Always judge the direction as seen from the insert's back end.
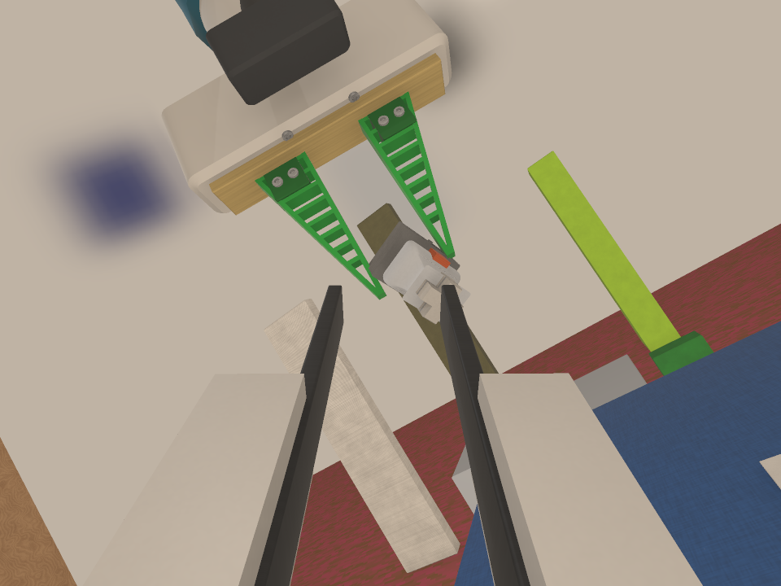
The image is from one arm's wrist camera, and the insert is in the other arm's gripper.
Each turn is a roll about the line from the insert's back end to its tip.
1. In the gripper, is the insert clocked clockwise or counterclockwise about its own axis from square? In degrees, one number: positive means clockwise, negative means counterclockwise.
+26
